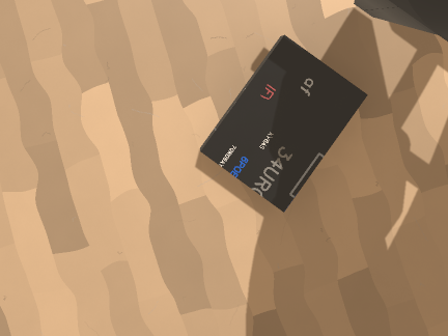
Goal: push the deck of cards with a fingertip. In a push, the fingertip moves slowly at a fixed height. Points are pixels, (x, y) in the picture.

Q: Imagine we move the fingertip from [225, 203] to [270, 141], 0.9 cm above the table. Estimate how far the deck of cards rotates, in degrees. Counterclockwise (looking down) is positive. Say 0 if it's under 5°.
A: 0
